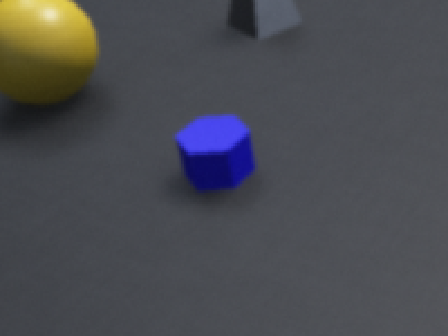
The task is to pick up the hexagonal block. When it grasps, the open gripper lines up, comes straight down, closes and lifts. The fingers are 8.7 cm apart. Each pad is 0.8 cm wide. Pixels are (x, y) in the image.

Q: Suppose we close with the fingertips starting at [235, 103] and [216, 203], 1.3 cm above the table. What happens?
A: It's held firmly, and lifts cleanly.
